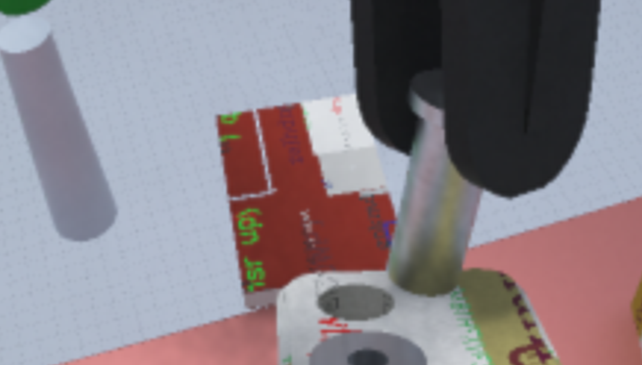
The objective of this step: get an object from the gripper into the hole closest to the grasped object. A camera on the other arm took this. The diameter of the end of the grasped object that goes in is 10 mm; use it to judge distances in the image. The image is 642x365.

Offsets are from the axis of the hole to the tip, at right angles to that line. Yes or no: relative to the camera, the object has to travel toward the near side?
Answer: Yes
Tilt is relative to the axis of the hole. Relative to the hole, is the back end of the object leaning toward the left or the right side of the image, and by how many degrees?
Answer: Toward the right side, 9 degrees
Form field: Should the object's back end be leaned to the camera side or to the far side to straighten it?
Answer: The back end should be leaned 9° to the far side.
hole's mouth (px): (356, 301)
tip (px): (422, 273)
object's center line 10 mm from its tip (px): (437, 212)
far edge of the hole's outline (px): (357, 284)
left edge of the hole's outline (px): (317, 300)
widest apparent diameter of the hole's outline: 78 px
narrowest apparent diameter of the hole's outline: 37 px
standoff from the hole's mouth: 1.3 mm
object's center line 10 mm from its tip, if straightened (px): (425, 205)
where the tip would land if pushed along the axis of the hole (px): (422, 282)
